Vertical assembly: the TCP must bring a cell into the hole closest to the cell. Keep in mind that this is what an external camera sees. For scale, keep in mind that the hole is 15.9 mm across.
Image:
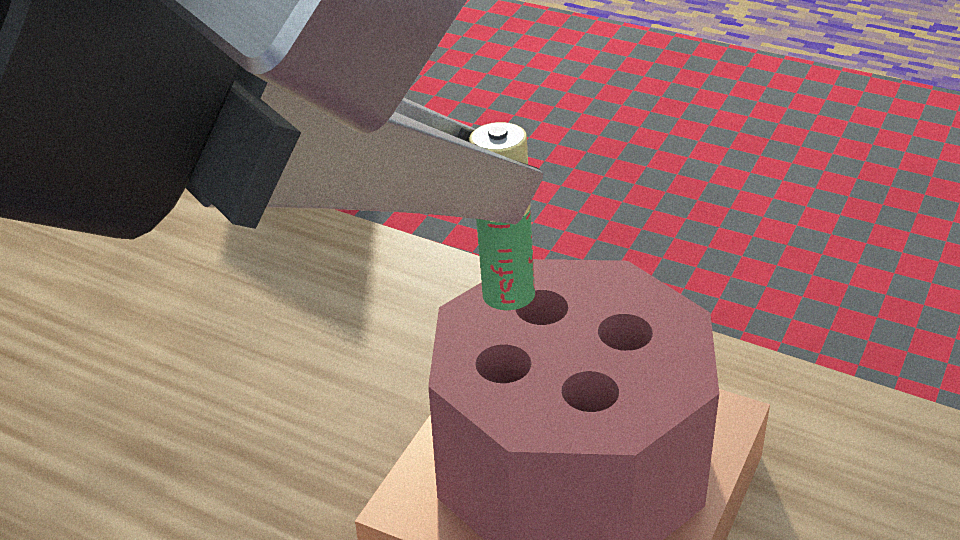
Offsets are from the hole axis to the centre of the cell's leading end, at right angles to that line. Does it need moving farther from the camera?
No.

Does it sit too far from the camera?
Yes.

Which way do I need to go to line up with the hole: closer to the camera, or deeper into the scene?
Closer to the camera.

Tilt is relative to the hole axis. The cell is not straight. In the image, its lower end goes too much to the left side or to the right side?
right

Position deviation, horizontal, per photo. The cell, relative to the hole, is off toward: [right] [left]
Right

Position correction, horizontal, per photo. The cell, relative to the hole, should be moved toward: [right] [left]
Left

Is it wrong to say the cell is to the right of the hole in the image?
No

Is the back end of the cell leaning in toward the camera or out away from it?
away

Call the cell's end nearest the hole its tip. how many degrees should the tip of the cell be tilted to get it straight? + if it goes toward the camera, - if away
-3.7°

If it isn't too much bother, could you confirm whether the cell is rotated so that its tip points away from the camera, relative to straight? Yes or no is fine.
No
